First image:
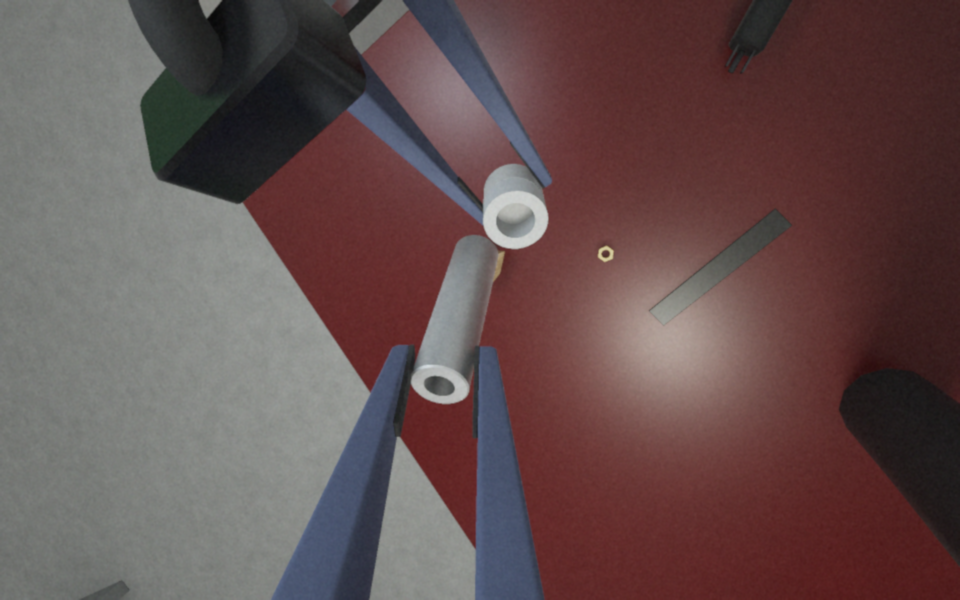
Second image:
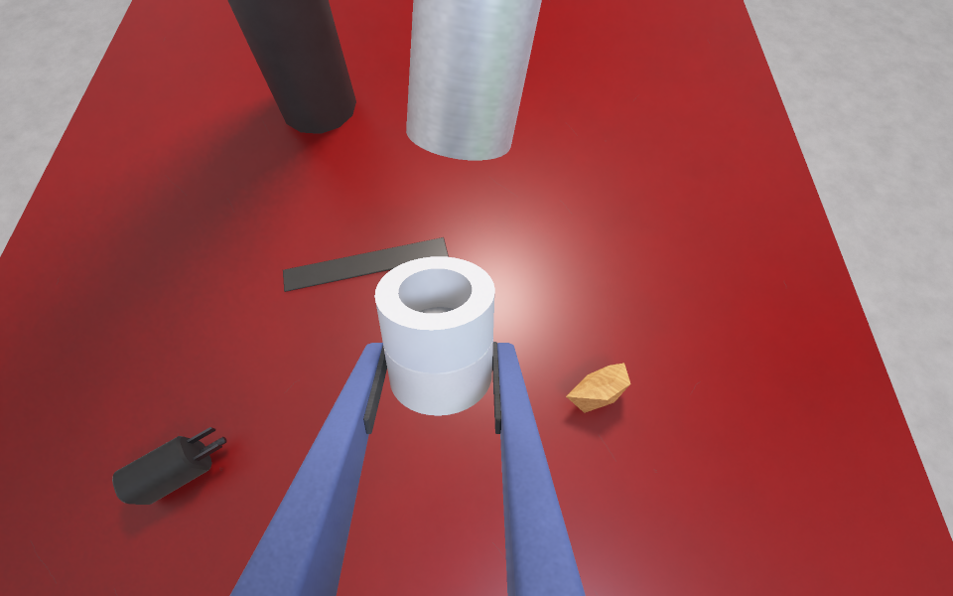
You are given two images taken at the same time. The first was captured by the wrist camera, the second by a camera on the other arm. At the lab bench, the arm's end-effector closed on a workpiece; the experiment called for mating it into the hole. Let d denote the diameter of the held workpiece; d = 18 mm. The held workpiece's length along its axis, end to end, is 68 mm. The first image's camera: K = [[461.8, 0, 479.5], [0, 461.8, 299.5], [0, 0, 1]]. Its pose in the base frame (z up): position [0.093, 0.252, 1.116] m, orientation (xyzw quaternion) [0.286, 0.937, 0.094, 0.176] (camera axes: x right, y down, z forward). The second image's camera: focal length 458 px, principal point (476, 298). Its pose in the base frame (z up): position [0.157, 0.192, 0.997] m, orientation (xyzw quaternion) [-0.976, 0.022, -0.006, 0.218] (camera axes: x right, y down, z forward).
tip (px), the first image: (476, 253)
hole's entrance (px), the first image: (515, 221)
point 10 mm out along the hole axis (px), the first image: (516, 230)
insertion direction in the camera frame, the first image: [0.01, -0.62, 0.78]
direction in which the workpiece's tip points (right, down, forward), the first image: [0.16, -0.66, 0.74]
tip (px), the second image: (459, 136)
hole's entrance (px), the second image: (435, 289)
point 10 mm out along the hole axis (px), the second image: (433, 258)
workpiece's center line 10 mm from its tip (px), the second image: (467, 74)
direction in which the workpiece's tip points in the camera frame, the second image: [-0.15, 0.74, 0.65]
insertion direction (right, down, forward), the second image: [0.00, 0.78, 0.62]
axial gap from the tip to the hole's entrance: 0.0488 m
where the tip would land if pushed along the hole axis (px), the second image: (463, 342)
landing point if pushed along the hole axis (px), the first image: (478, 199)
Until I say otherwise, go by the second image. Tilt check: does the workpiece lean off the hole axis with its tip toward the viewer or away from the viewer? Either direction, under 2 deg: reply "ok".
away
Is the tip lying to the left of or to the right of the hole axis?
right
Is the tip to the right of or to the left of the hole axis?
right
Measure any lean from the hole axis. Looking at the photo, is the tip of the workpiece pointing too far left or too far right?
It's pointing too far left.
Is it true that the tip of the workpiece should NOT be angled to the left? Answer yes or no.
yes
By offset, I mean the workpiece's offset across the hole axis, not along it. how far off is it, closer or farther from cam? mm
closer, 21.1 mm
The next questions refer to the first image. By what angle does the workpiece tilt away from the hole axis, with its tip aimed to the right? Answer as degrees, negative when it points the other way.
9
